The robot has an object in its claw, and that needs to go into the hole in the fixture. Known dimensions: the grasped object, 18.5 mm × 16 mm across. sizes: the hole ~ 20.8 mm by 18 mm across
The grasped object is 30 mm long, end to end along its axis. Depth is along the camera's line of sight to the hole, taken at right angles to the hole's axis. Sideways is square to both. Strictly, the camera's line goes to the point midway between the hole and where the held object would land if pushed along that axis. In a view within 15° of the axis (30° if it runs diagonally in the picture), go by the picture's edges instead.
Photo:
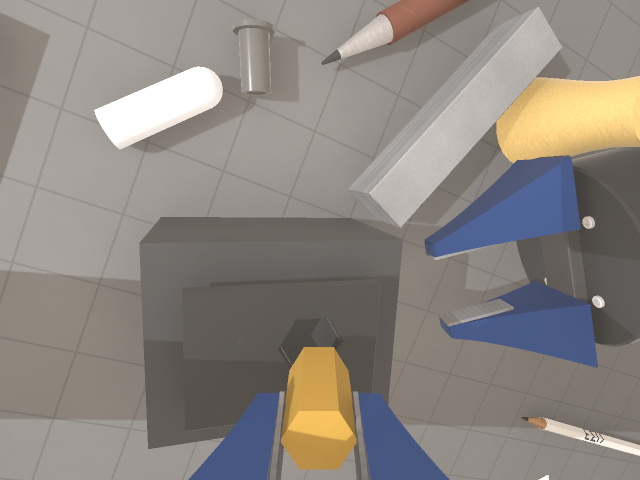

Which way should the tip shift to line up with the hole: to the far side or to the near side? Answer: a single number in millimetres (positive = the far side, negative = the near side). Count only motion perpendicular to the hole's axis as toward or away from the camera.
-5
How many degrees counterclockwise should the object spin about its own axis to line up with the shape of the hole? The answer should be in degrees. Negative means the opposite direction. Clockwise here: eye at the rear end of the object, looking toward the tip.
-3
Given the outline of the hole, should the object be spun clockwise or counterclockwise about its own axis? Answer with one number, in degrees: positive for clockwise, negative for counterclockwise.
+3
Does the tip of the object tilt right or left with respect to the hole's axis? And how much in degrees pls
15° right
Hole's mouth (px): (311, 345)
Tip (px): (318, 370)
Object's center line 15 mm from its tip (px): (318, 401)
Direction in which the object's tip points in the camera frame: [0.00, -0.20, 0.98]
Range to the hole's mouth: 12.9 cm
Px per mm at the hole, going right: 3.1
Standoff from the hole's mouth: 7 mm
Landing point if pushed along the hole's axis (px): (312, 358)
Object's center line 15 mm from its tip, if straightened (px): (333, 399)
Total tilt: 16°
